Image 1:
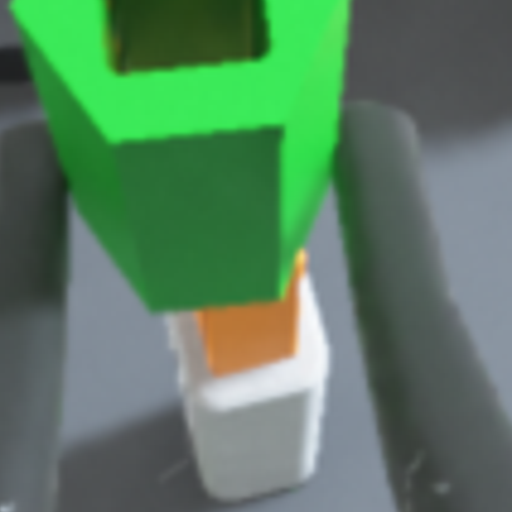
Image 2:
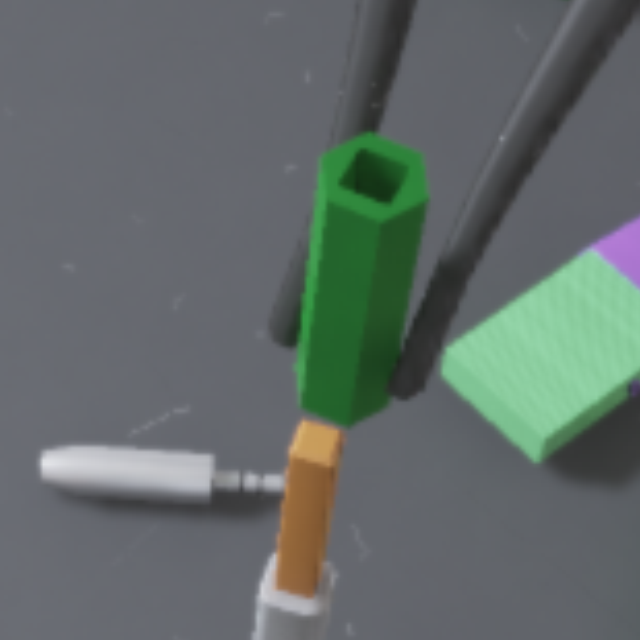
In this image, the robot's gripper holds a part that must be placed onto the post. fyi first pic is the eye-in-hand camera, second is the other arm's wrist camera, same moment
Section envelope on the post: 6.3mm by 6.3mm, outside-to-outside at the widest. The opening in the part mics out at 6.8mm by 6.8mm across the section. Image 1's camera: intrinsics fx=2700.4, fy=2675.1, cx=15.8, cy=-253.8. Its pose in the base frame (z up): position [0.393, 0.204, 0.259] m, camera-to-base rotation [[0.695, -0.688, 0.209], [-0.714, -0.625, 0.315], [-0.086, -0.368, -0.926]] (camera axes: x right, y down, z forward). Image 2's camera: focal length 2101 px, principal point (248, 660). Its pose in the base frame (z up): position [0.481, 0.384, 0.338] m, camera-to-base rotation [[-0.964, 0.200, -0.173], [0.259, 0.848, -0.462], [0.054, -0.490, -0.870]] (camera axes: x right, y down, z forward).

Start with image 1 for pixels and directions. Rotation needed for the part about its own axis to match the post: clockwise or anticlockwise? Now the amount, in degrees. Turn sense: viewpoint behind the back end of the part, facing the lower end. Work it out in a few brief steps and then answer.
Across its lower end, its midline runs from (85, 212) to (322, 188)
Matched to the post, that would run from (87, 228) to (318, 171)
So it's rolled about 8° clockwise
Answer: 8° anticlockwise
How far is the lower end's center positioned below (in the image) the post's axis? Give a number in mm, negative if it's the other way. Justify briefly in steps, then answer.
Lower end at (203, 200), post at (239, 221)
Gap along the axis ≈ 11.8 mm
Pushed straight on, it lands at (207, 242)
Its miss has a component of 21.2 px toward the bottom of the picture
Scale that way ≈ 16.92 px/mm
Offset = 21.2 / 16.92 = 1.3 mm
Answer: 1.3
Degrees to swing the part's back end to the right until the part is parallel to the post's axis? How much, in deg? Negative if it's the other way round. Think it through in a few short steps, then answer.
Lower end at (203, 200)
30 mm back along its center line: (188, 57)
If it were straight, that would be at (188, 57)
The difference has a component of 0.0 px to the right
At about 22.78 px/mm, that's 0.0 / 22.78 = 0.0 mm
Its back end leans asin(0.0 / 30) = 0° that way
Answer: 0
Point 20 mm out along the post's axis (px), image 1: (235, 142)
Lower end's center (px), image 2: (342, 387)
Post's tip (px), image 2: (318, 439)
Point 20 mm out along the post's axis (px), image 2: (330, 349)
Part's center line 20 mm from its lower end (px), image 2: (357, 290)
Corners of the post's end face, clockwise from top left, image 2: (305, 419), (341, 430), (331, 459), (294, 449)
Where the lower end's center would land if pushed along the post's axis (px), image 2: (334, 439)
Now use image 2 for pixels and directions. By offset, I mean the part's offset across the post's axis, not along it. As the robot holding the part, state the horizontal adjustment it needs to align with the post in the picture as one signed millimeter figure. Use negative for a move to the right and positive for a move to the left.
+2.2 mm
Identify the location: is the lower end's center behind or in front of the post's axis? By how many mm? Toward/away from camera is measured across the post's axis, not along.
0.4 mm behind
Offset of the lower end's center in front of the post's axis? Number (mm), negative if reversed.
-0.4
